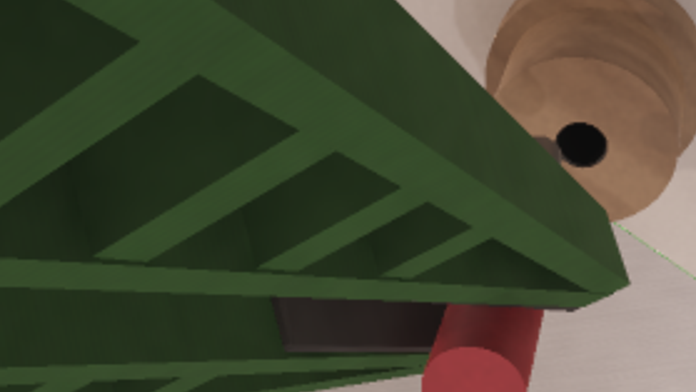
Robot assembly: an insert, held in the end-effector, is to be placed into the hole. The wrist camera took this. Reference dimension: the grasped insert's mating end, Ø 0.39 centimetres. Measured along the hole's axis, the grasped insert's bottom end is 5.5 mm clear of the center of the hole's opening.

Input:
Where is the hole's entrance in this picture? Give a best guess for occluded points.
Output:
(581,145)
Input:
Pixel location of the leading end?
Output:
(539,156)
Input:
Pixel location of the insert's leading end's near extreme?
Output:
(545,135)
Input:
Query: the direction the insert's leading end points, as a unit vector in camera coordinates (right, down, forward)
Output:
[0.04, -0.50, 0.86]
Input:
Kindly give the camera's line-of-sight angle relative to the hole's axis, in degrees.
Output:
33
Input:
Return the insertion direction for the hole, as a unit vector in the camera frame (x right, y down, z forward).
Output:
[0.10, -0.63, 0.77]
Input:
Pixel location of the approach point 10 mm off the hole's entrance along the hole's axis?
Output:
(565,208)
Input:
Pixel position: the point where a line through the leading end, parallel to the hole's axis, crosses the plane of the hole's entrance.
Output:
(549,122)
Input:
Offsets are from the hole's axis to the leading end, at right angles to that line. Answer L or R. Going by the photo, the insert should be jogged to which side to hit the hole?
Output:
R
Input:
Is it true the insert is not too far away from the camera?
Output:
Yes
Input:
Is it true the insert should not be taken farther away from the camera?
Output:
No
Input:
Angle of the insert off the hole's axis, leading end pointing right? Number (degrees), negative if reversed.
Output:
-1
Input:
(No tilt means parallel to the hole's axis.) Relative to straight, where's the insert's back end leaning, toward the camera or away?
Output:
It's leaning toward the camera.
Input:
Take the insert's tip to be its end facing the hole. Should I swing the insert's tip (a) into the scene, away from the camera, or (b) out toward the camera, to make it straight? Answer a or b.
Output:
b
